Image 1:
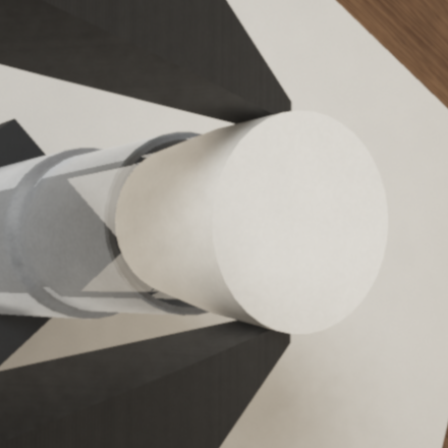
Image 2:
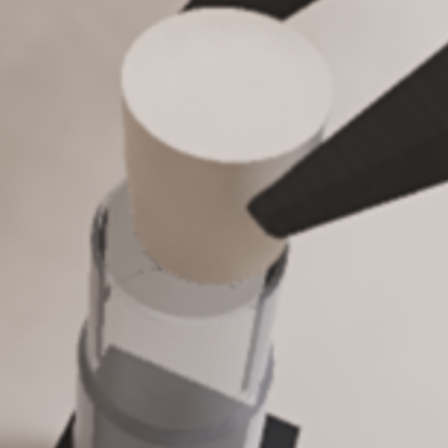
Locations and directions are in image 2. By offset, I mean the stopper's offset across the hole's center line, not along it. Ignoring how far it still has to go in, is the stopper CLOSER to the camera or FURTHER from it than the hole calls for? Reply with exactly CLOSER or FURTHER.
FURTHER

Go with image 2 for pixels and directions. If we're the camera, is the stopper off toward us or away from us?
away from us

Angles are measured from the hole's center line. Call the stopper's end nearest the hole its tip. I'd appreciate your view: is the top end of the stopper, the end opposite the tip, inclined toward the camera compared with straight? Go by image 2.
No

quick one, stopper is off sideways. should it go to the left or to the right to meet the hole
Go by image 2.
to the left
